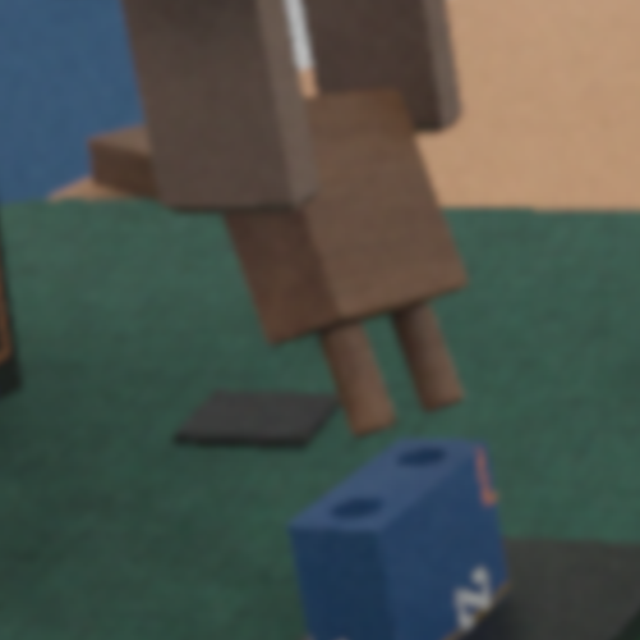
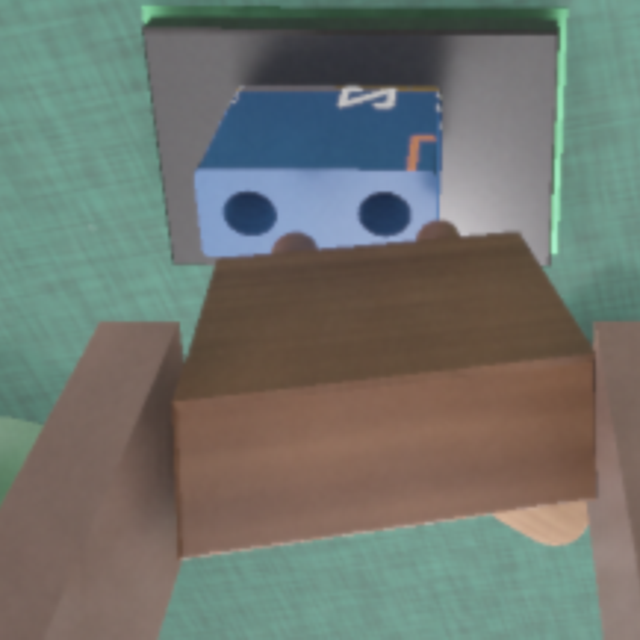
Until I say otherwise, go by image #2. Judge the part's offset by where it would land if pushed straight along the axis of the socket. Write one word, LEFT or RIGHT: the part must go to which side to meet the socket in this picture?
LEFT
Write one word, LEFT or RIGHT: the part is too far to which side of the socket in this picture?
RIGHT
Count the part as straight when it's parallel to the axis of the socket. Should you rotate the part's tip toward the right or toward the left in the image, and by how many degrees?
Toward the right, 6°
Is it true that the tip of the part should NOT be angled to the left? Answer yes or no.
yes
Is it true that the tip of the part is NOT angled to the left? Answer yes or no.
no
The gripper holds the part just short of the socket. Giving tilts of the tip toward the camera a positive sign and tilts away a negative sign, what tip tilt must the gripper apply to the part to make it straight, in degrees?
+20°
